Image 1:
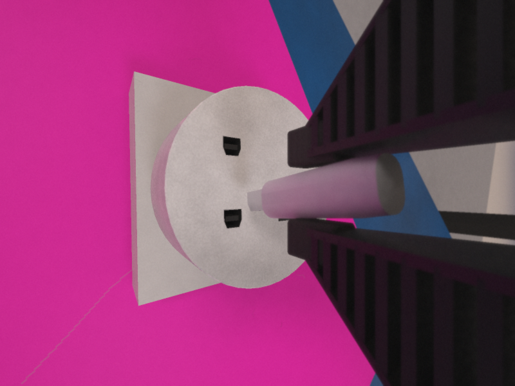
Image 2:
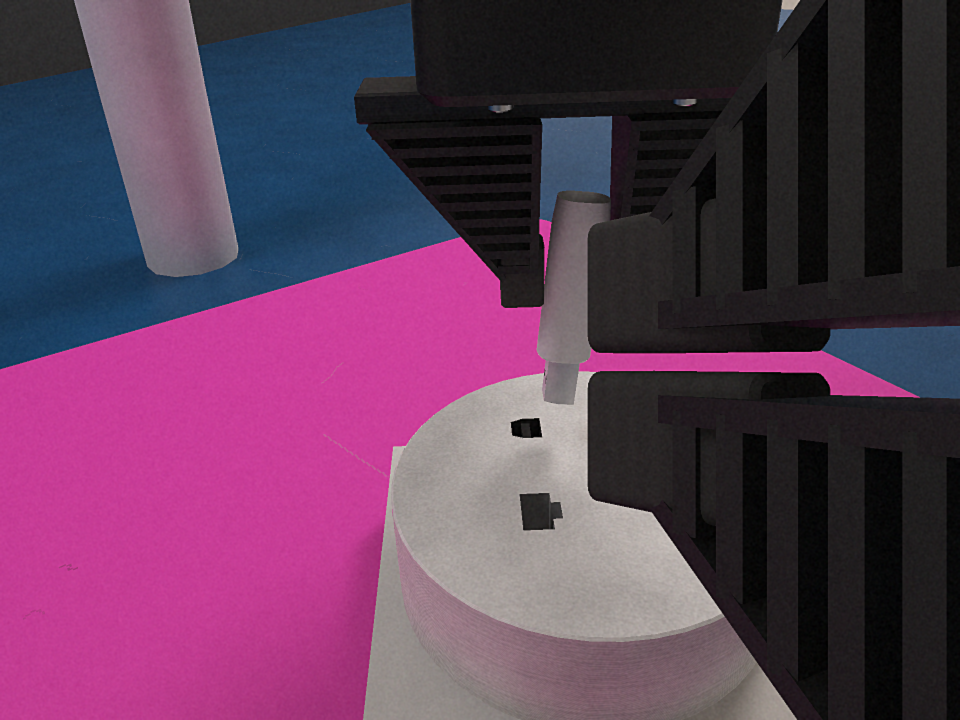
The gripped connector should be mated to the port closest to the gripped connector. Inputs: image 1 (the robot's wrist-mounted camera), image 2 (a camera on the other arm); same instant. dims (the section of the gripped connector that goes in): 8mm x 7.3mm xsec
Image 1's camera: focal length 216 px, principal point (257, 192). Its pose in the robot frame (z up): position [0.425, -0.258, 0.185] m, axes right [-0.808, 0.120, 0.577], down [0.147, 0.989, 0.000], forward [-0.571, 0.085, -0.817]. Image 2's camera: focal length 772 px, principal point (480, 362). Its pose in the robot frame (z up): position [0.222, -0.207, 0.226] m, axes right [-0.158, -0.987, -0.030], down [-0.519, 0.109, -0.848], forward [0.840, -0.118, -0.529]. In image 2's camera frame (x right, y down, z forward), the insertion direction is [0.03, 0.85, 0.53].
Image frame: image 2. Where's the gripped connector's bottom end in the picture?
(557, 396)
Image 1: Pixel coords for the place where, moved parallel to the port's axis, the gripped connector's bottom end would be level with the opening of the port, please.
(240, 200)
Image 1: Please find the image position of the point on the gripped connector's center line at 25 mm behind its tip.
(299, 196)
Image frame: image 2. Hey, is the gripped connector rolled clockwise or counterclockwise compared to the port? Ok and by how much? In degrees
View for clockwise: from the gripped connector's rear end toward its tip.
1° clockwise
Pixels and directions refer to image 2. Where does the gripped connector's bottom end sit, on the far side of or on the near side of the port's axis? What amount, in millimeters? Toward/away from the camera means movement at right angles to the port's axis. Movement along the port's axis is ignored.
2.9 mm to the near side
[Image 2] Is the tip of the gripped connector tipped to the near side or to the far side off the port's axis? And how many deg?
5° to the near side
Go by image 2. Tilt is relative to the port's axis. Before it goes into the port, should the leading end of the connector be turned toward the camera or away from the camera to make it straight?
away
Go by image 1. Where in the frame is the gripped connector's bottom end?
(256, 201)
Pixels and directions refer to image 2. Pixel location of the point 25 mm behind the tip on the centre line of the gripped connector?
(569, 305)
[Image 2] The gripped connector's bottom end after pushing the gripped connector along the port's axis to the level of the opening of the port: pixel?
(556, 435)
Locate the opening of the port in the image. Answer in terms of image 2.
(526, 428)
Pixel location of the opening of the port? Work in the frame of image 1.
(233, 218)
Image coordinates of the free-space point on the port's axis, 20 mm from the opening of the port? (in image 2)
(526, 364)
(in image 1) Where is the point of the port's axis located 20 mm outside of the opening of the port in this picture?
(260, 224)
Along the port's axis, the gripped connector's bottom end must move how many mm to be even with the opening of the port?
12.3 mm
